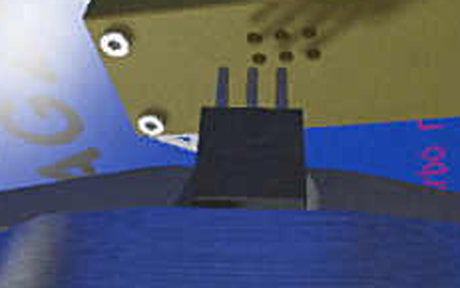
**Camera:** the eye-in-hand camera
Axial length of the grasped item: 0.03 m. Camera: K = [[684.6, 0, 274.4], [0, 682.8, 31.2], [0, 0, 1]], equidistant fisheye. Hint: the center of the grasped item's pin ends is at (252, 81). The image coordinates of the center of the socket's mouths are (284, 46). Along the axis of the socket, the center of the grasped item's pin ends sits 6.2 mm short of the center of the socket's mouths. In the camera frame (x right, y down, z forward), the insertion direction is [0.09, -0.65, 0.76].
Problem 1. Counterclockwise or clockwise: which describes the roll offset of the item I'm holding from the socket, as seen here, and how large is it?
Clockwise, 13°.

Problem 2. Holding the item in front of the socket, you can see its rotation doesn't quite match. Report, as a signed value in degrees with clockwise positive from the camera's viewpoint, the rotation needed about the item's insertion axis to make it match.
-13 degrees

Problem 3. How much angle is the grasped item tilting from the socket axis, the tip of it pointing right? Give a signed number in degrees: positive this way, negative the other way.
-6

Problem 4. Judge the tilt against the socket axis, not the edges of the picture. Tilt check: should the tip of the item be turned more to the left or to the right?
right

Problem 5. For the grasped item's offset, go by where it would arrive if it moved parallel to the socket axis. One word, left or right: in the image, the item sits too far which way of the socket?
left

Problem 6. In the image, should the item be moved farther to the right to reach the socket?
Yes

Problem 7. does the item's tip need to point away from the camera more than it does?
no

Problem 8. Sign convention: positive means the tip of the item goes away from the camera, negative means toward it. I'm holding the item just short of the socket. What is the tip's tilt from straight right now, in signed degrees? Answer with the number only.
2

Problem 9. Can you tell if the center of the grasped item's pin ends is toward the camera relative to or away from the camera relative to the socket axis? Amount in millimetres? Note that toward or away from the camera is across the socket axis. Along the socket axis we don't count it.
3.7 mm away
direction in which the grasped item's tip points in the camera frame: [-0.01, -0.64, 0.77]
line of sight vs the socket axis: 42°
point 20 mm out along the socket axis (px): (274, 129)
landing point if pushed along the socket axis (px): (256, 57)
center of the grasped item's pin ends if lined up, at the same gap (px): (281, 70)
